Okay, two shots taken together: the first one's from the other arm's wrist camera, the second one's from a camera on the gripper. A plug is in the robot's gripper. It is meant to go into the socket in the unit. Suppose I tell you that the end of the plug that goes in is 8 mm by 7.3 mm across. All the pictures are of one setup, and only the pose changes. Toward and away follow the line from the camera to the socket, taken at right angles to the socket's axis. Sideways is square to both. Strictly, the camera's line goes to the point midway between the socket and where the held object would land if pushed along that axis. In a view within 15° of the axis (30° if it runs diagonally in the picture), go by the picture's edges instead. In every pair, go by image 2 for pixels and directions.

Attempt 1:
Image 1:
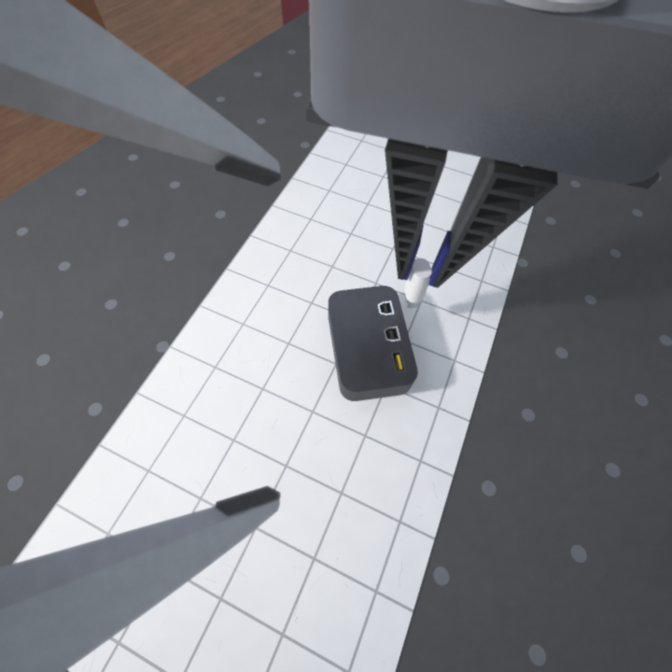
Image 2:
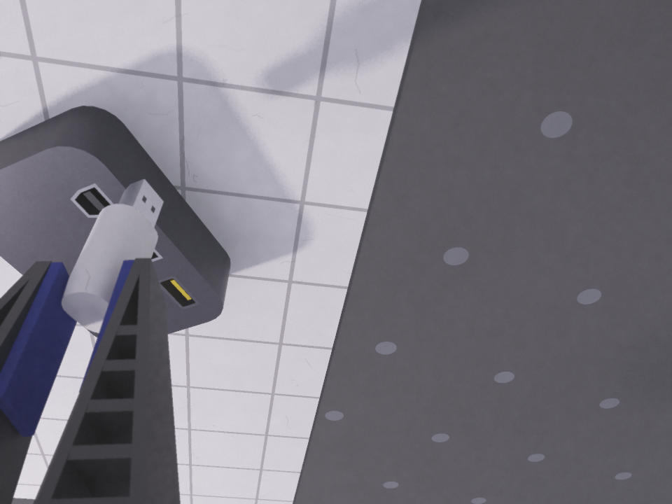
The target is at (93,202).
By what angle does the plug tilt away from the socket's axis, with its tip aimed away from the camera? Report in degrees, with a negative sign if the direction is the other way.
-1.6

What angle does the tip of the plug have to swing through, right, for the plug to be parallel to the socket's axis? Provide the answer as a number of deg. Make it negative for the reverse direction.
-1.2
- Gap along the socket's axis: 4 mm

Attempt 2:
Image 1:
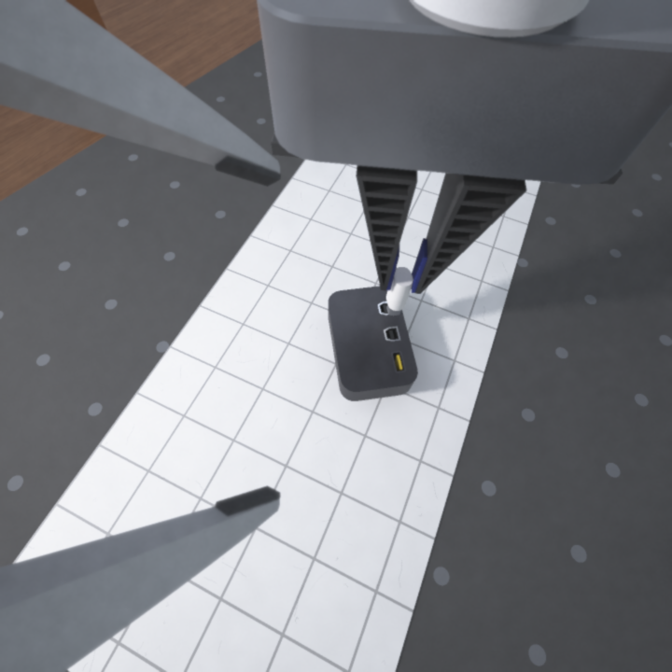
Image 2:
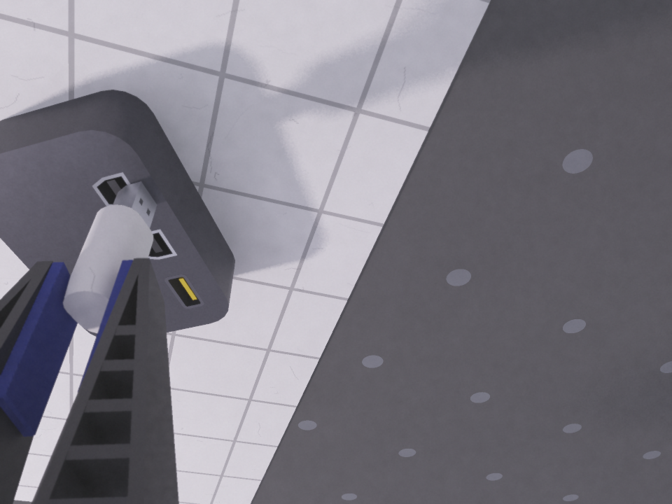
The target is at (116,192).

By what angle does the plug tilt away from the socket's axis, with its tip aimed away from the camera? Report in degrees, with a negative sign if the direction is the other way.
0.0

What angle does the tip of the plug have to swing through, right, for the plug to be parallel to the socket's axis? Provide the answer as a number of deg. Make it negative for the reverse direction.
0.0
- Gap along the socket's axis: 0 mm

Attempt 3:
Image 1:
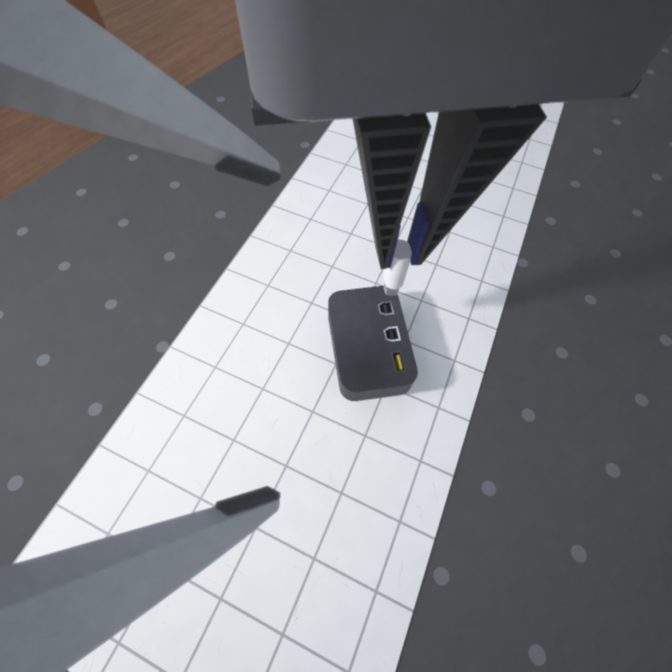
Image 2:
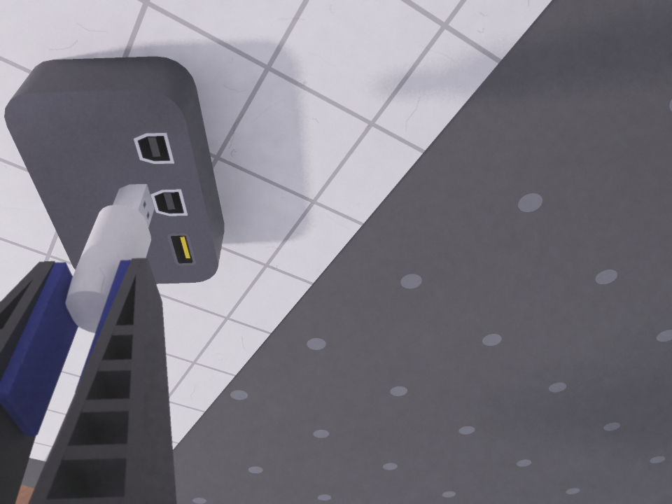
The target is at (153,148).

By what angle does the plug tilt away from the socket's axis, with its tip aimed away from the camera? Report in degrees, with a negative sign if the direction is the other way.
0.0

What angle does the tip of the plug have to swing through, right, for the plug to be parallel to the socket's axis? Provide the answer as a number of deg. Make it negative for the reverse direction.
0.0
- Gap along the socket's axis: 22 mm

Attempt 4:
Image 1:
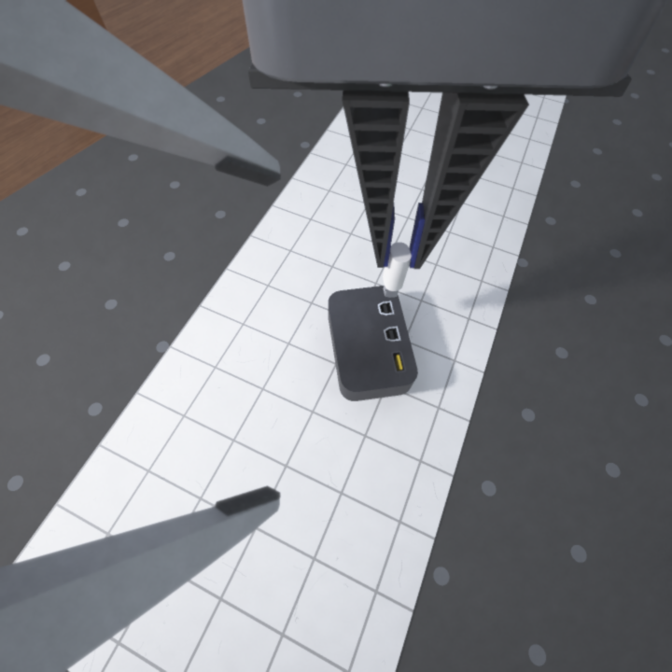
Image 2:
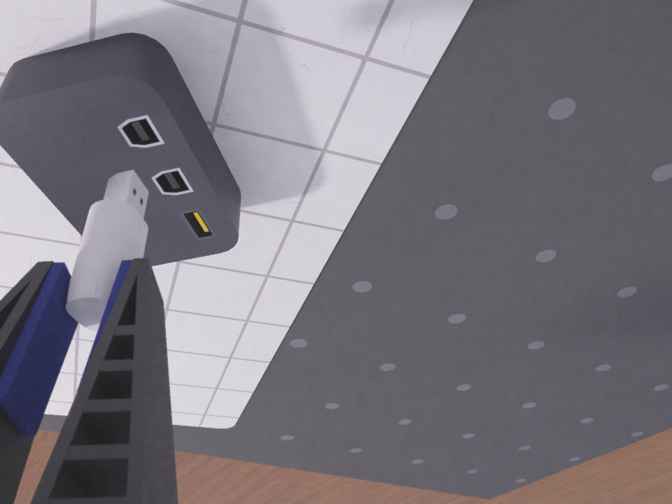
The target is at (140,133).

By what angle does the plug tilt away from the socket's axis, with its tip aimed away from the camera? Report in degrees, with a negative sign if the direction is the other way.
0.0

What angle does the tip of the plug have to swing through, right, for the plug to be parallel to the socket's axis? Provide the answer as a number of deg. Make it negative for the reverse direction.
0.2
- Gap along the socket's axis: 19 mm

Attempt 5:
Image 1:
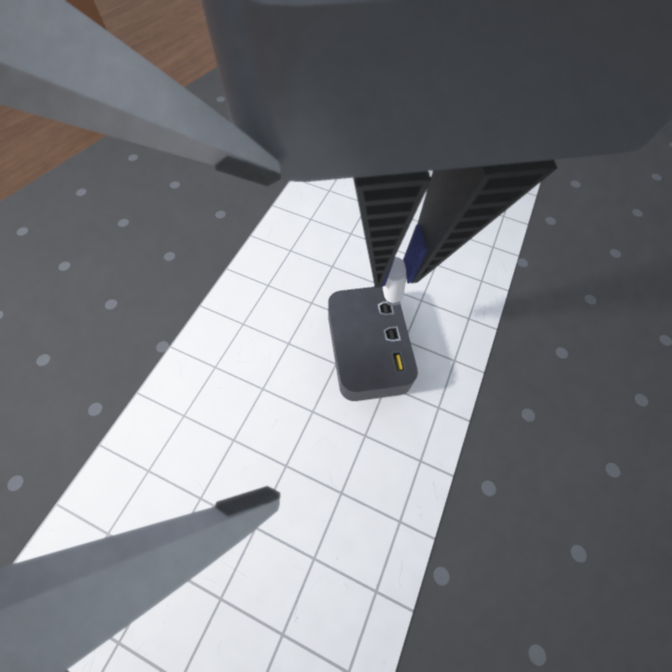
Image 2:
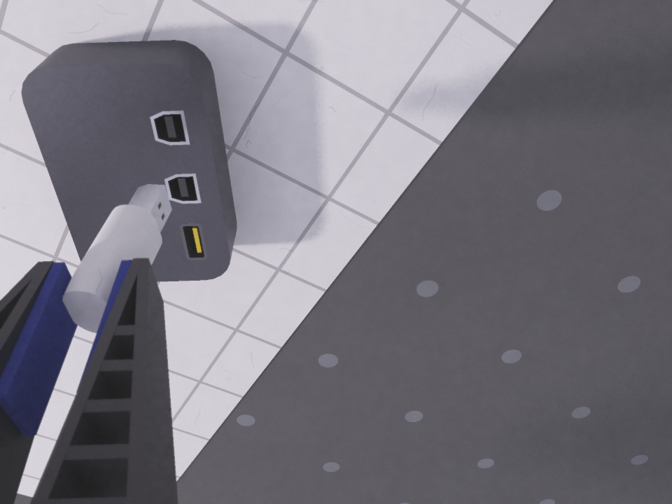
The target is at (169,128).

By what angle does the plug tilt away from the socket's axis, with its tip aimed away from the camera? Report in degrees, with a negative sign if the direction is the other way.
-10.3

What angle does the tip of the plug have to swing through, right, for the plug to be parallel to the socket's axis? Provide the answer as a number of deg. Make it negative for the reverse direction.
-3.6
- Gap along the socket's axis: 23 mm

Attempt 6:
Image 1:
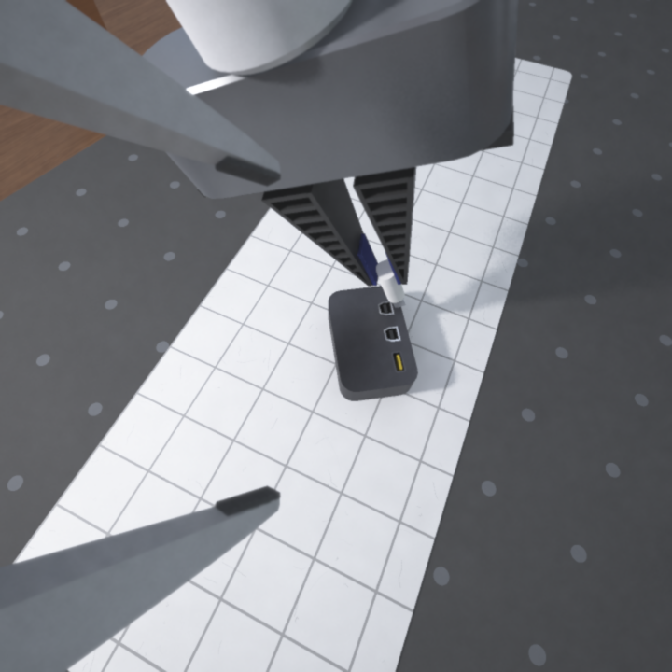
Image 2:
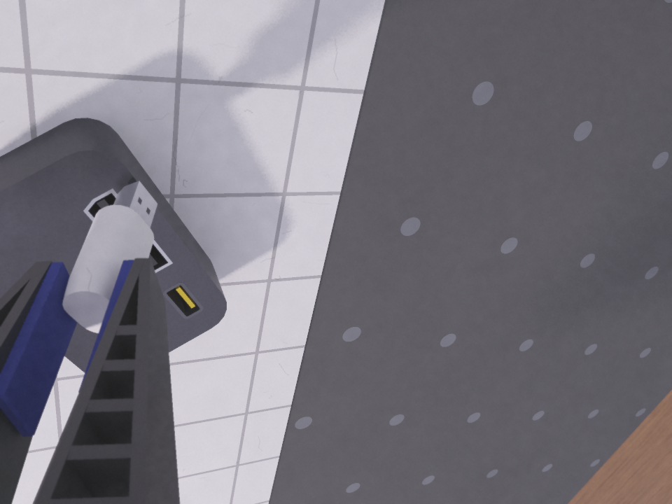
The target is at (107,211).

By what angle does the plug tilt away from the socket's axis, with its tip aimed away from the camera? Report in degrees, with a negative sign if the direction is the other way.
-6.7

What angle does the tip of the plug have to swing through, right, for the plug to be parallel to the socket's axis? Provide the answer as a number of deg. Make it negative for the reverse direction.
-20.1
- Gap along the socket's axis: 3 mm
